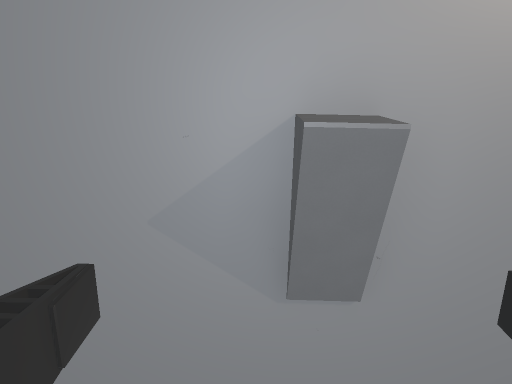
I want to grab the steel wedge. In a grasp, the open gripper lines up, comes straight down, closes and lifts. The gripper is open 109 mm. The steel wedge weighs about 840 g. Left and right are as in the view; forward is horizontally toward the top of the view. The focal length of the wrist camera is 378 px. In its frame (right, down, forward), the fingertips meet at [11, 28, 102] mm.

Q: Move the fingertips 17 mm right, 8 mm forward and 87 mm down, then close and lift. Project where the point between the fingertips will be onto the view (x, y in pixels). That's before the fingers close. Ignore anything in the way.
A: [318, 184]

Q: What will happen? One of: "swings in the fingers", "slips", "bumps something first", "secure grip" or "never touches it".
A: secure grip
